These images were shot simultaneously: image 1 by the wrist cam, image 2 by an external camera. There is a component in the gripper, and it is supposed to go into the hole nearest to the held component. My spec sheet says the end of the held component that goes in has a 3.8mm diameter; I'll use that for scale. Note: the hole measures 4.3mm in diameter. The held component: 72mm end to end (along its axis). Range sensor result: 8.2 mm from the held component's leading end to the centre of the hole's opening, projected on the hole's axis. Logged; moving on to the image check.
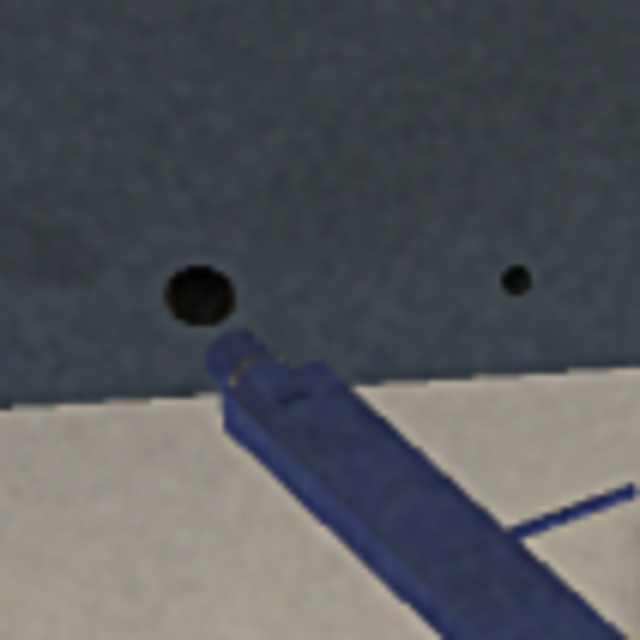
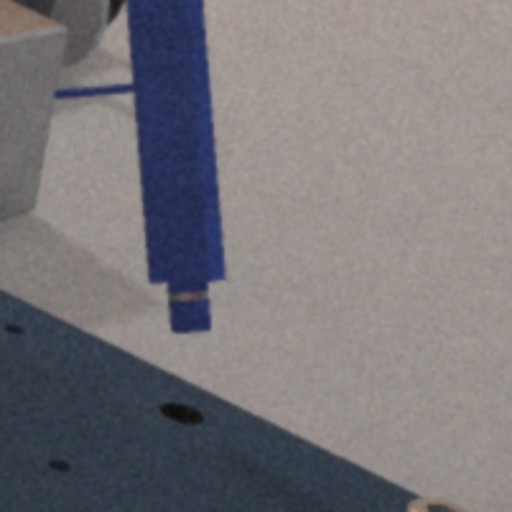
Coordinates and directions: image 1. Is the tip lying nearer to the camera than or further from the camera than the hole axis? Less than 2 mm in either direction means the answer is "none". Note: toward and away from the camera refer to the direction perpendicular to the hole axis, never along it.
none

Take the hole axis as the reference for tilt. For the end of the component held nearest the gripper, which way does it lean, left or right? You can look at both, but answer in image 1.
right

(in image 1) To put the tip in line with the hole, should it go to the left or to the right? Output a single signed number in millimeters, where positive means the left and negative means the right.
+1.0

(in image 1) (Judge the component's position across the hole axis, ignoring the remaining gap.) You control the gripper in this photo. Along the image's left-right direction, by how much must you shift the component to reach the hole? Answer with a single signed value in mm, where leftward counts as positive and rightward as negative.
+1.0 mm

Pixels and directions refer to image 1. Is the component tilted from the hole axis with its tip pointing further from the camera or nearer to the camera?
nearer

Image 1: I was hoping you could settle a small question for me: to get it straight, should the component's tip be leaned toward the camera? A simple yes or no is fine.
No
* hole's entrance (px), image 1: (200, 296)
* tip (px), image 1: (231, 356)
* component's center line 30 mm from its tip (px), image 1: (522, 627)
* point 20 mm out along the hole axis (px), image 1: (237, 464)
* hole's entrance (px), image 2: (181, 413)
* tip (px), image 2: (191, 330)
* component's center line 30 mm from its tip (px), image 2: (164, 8)
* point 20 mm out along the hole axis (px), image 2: (232, 217)
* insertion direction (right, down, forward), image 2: [-0.19, 0.93, 0.31]
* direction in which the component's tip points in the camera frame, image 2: [0.08, 1.00, -0.01]
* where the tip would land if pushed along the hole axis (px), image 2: (171, 409)
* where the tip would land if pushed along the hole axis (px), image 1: (216, 291)
